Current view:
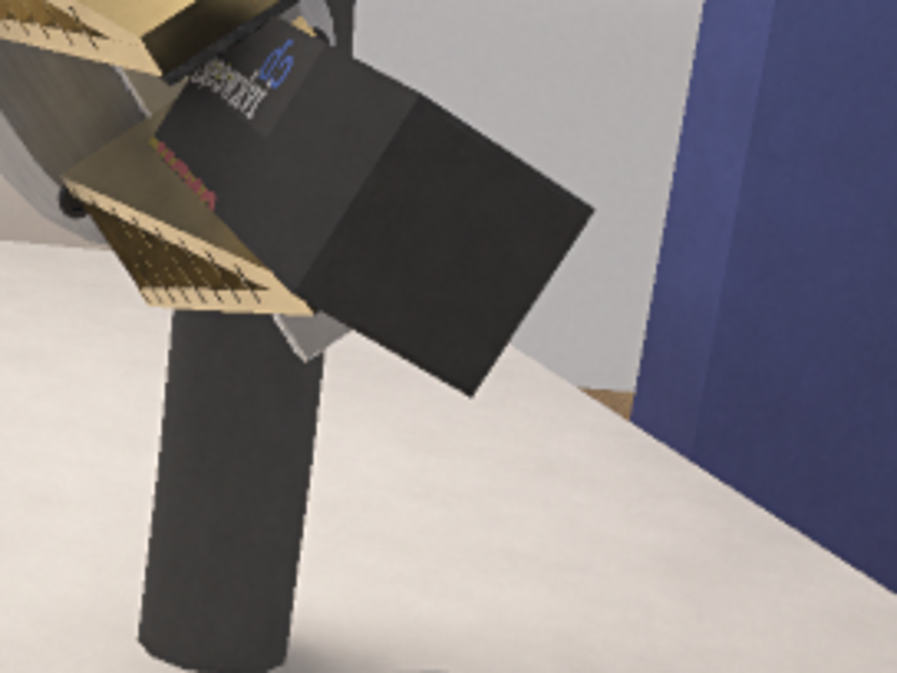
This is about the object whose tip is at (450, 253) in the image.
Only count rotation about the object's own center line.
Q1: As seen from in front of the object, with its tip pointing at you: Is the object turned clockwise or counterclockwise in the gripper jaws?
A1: counterclockwise
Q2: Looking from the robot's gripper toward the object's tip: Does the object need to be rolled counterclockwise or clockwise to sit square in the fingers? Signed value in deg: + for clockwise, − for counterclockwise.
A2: -25
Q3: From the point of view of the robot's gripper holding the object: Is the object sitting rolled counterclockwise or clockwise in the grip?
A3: clockwise
